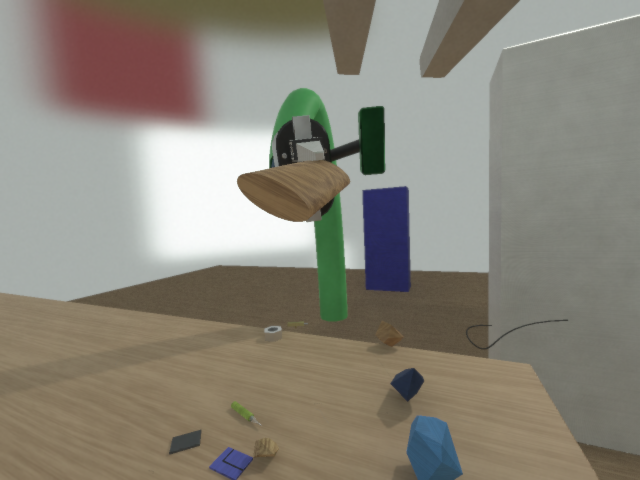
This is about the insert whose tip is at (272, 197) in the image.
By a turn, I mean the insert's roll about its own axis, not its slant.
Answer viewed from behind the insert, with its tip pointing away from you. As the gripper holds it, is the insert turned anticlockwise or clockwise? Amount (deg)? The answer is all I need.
Anticlockwise, 31 degrees
